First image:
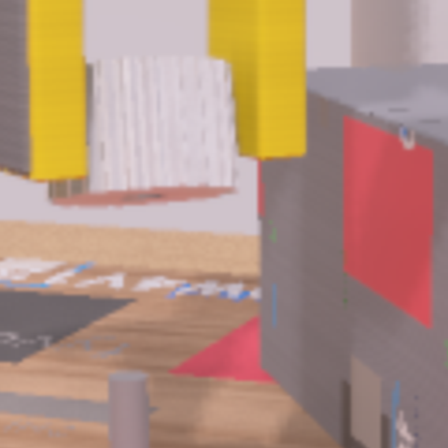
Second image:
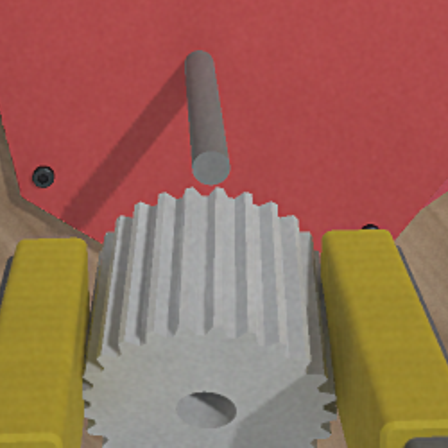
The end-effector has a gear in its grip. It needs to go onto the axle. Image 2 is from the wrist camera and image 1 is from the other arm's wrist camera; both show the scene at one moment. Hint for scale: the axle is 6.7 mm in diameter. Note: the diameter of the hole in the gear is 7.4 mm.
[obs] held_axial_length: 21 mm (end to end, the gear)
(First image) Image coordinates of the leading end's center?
(143, 196)
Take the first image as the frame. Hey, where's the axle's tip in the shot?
(128, 376)
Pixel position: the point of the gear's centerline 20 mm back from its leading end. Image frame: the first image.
(135, 76)
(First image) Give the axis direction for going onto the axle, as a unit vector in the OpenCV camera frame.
[0.02, 0.98, 0.18]
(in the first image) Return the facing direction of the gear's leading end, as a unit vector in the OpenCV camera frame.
[0.07, 0.99, -0.08]
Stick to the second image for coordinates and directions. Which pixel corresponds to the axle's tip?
(211, 168)
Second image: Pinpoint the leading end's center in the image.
(209, 267)
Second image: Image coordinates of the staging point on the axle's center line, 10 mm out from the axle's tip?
(214, 200)
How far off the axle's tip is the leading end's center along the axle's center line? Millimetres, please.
31 mm
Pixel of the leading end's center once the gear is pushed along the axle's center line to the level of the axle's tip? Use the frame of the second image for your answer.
(198, 156)
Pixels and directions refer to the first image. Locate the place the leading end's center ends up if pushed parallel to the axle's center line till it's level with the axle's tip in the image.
(146, 377)
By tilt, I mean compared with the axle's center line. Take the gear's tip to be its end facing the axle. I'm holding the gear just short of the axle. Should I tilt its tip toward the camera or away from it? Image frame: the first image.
Away from the camera.
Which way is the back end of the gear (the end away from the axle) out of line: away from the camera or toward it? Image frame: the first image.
Away from the camera
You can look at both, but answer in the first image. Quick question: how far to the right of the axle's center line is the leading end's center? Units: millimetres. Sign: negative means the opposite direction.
3
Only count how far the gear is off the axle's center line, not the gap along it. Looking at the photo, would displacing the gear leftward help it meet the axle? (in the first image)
Yes
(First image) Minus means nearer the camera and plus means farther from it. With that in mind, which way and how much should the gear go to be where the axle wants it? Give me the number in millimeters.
+1 mm
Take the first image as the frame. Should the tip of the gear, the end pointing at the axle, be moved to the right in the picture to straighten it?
No
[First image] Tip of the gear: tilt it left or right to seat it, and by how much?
Left by 3°
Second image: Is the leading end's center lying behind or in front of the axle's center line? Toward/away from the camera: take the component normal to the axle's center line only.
In front
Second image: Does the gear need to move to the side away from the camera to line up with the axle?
Yes
